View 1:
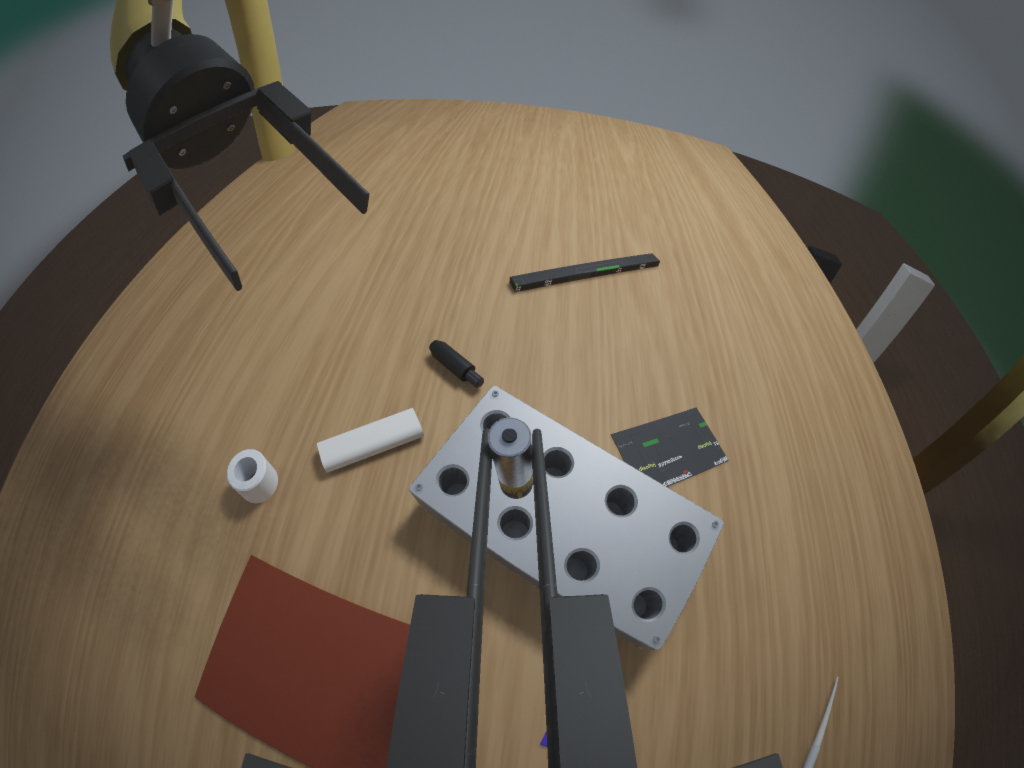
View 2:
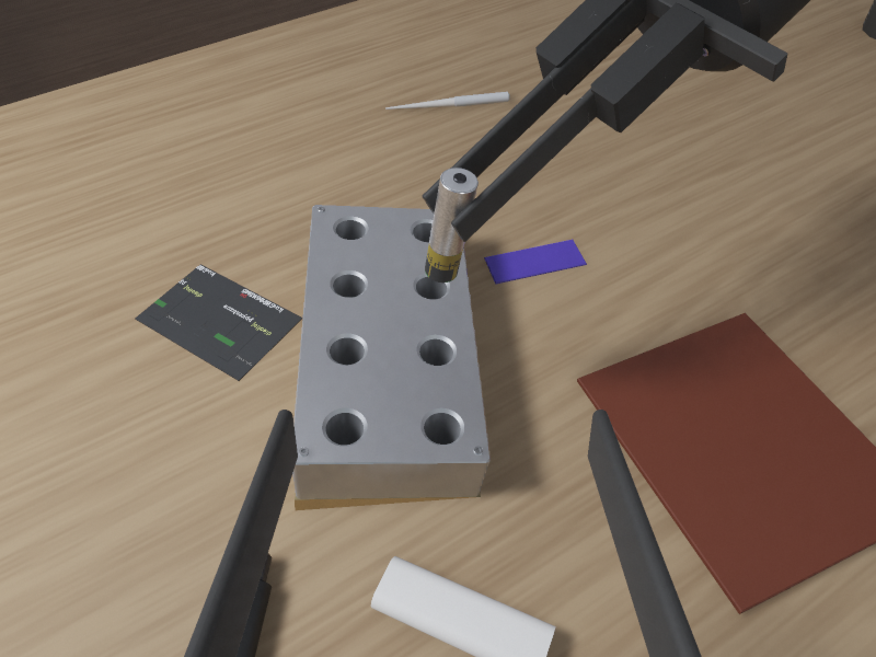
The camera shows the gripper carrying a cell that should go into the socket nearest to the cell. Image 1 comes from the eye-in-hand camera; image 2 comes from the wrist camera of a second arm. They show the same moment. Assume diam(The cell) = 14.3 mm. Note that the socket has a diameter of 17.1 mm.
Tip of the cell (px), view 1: (516, 483)
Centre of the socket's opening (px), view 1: (515, 523)
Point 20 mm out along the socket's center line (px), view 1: (515, 514)
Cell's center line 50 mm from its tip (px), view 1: (509, 436)
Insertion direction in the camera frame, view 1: [0.00, 0.52, 0.85]
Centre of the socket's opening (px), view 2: (436, 350)
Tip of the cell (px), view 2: (441, 270)
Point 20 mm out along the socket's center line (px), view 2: (440, 324)
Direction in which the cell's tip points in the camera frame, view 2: [-0.14, 0.59, 0.79]
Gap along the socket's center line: 58.5 mm
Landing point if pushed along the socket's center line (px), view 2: (428, 354)
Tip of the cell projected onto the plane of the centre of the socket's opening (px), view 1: (515, 514)
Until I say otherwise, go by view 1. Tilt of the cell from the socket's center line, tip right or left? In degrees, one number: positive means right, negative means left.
3
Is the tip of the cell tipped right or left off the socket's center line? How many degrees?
Right, 3°
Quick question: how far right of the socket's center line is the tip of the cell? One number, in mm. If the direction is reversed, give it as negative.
0.2
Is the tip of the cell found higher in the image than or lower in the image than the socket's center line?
Higher
